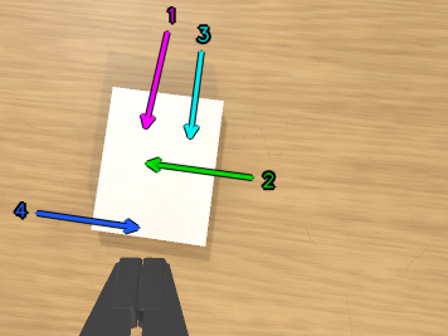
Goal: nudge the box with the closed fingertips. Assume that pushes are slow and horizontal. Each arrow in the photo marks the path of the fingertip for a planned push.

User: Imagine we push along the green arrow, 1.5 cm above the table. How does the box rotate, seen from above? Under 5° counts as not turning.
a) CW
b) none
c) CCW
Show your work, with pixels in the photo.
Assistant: The push goes from (251, 177) to (148, 163).
In the photo, it goes mostly left.
The center of mass is at (158, 165).
The push's line passes through the center of mass.
Pushing left, through the center of mass, slides it with almost no turn.
Answer: b
